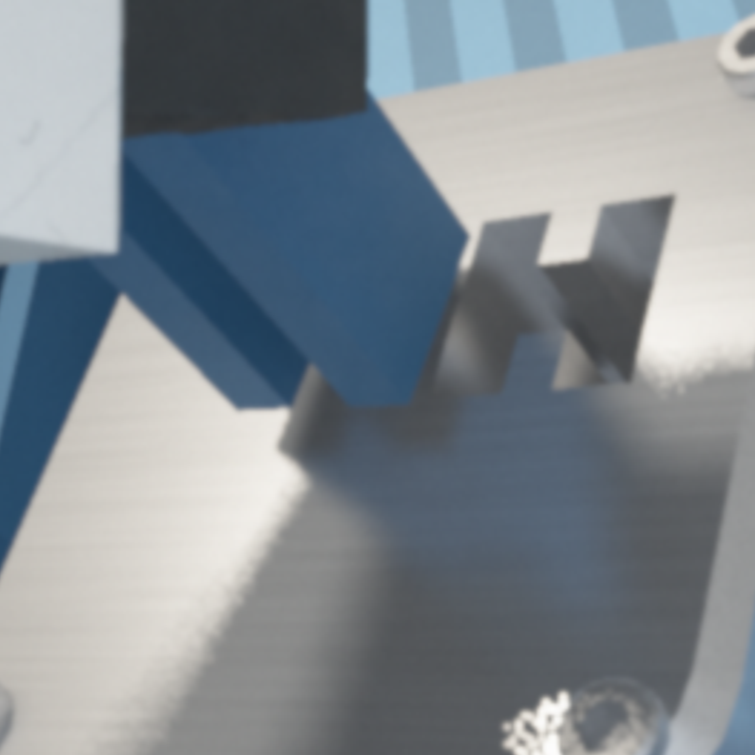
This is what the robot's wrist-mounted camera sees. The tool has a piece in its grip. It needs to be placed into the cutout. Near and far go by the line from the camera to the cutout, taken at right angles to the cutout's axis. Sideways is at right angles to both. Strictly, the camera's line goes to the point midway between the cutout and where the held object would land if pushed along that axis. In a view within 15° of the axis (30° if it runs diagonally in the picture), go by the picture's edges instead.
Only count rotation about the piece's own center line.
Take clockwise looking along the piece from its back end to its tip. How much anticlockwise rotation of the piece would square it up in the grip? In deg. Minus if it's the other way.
-4
